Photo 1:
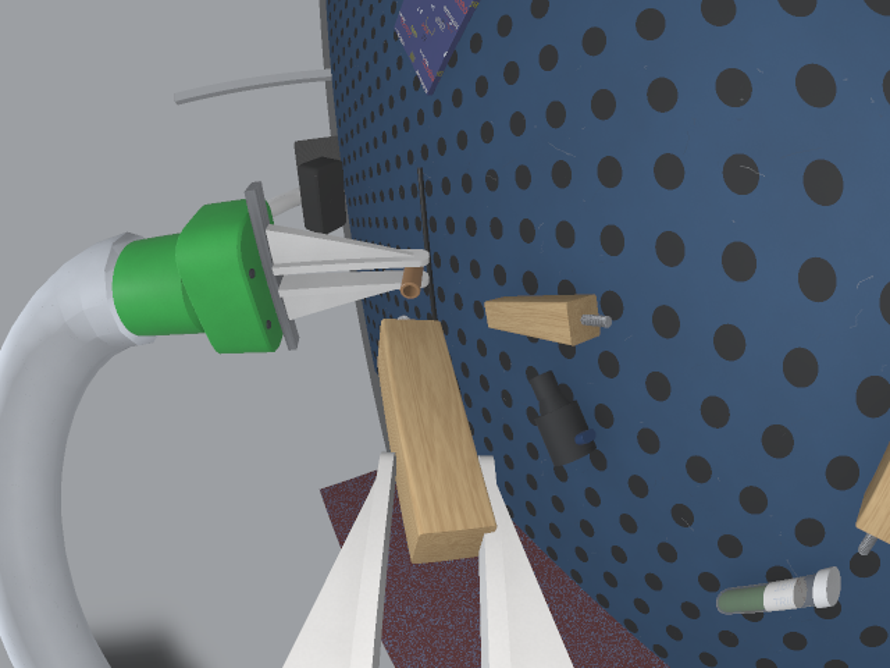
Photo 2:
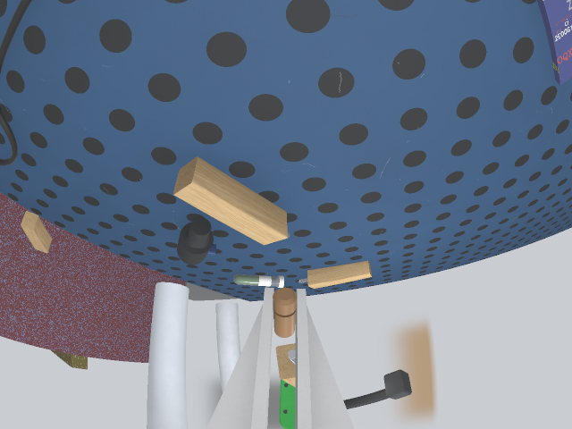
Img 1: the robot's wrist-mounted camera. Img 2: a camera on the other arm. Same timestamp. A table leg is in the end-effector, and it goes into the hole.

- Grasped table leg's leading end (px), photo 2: (292, 353)
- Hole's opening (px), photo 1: (410, 291)
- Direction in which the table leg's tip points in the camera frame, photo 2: [-0.14, -0.71, -0.69]
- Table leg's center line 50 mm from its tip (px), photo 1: (420, 402)
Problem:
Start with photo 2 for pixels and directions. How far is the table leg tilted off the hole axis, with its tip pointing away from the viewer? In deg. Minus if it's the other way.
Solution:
-12.9
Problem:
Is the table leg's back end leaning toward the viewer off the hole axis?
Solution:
No
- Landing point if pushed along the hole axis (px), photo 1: (409, 283)
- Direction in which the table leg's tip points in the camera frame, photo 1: [-0.19, -0.57, 0.80]
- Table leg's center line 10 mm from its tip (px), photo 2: (294, 357)
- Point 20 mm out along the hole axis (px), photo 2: (284, 347)
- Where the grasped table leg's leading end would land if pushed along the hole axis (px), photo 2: (294, 329)
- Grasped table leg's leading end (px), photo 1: (403, 320)
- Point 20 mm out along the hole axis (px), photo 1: (405, 317)
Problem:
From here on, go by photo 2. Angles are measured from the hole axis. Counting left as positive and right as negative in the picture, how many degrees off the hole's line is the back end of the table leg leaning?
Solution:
-7.9°
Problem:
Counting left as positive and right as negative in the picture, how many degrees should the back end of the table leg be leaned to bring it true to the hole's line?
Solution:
7.9°
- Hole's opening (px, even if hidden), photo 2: (284, 329)
